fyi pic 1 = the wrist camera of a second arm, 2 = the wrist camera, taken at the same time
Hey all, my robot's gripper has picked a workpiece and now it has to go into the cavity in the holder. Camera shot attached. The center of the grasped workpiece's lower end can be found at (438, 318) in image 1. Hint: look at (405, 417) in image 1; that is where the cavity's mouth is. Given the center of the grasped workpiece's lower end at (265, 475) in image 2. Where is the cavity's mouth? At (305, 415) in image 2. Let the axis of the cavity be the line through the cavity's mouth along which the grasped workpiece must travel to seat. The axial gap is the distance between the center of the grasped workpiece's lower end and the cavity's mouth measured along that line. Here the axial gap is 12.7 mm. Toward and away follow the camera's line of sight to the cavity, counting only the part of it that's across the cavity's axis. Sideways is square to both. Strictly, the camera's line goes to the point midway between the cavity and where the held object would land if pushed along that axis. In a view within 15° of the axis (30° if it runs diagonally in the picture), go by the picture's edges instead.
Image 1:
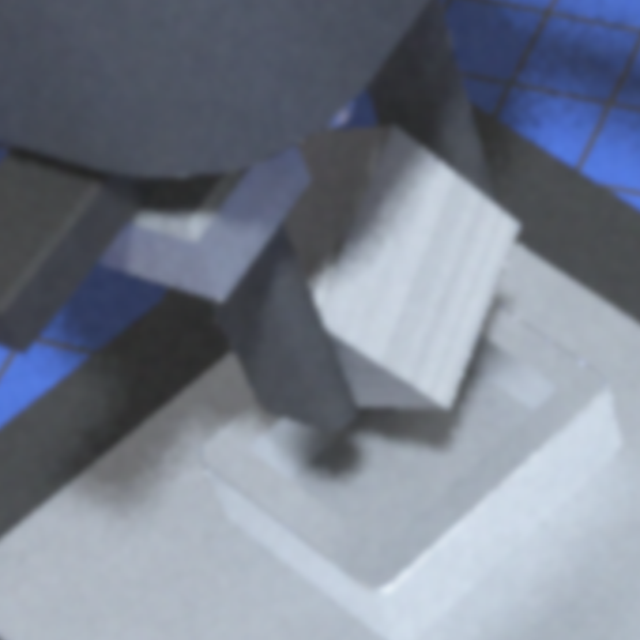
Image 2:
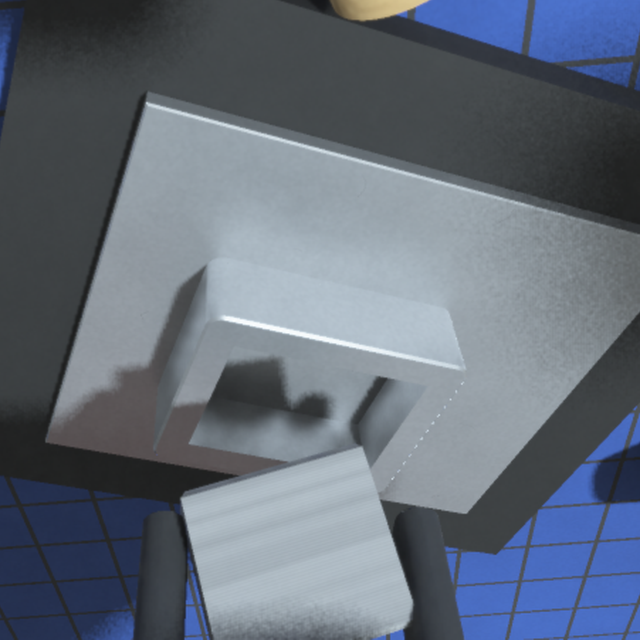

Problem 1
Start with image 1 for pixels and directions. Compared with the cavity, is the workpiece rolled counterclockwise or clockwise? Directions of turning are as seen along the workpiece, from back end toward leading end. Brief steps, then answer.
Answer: Across its leading end, its midline runs from (404, 404) to (471, 234)
Matched to the cavity, that would run from (386, 400) to (490, 238)
So it's rolled about 18° counterclockwise
Answer: counterclockwise
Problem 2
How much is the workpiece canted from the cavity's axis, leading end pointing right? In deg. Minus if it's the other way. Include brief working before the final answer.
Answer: Leading end at (438, 318)
20 mm back along its center line: (310, 228)
If it were straight, that would be at (401, 199)
The difference has a component of 95.5 px left
At about 9.49 px/mm, that's 95.5 / 9.49 = 10.1 mm
Its back end leans asin(10.1 / 20) = 30° that way, so its leading end points right
Answer: 30
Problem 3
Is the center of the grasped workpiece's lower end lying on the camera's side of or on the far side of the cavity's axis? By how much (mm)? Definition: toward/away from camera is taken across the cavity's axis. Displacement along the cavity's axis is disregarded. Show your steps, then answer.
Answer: Image 1: leading end at (438, 318), cavity at (405, 417)
Image 2: leading end at (265, 475), cavity at (305, 415)
Let g be the gap along the axis, d the offset away from image 1's camera, and s the offset to the right in image 1
s ≈ 7.3 mm
In image 1 it looks 9.6 mm out along the axis: 0.63 g + 0.78 d - 0.02 s = 9.6
In image 2 it looks -6.1 mm across the axis (right is positive): -0.81 d - 0.58 s = -6.1
Solving: g = 12.6 mm, d = 2.3 mm
Answer: 2.3 mm to the far side
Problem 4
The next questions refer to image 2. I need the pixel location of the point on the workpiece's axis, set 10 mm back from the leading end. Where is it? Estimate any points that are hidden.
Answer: (286, 553)
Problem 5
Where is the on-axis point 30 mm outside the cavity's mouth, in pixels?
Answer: (325, 618)
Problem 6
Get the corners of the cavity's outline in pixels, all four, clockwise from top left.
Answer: (234, 346), (428, 386), (366, 475), (188, 444)
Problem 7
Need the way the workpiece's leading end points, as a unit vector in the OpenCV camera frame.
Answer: [-0.27, -0.88, 0.39]
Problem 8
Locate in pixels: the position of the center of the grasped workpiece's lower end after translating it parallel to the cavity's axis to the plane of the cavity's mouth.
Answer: (261, 399)
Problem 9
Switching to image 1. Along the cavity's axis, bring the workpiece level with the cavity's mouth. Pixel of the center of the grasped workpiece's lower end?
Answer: (459, 385)
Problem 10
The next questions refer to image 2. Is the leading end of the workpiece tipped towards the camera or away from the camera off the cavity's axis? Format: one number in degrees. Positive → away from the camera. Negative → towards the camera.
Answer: -29
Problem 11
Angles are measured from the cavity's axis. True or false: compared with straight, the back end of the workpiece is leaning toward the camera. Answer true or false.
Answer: false
